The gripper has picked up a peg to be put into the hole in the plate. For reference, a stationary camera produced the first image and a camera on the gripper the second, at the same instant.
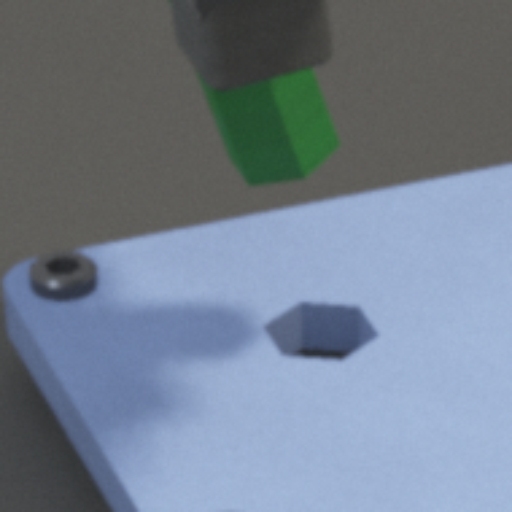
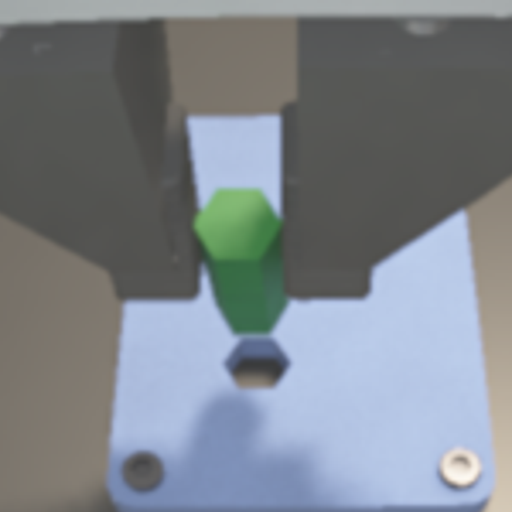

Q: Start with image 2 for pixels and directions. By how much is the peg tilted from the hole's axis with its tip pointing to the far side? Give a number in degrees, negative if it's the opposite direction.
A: +15.9
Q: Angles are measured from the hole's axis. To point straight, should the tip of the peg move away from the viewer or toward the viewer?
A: toward
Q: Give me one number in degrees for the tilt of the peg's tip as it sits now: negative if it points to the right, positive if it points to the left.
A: -2.0°
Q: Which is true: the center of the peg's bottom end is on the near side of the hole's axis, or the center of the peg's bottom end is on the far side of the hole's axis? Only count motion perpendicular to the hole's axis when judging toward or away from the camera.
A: Near side
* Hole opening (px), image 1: [321, 330]
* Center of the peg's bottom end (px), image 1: [285, 152]
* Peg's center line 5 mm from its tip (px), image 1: [268, 109]
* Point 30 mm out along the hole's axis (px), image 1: [311, 53]
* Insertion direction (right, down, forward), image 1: [-0.06, 0.80, 0.59]
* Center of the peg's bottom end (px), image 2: [252, 304]
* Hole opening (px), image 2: [257, 363]
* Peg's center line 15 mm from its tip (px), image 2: [245, 266]
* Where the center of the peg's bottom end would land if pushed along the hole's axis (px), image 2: [257, 379]
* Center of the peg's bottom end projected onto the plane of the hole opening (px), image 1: [292, 337]
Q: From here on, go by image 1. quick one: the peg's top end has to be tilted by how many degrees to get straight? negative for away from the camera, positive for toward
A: -4.6°
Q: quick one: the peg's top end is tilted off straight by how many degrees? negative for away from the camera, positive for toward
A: +4.6°
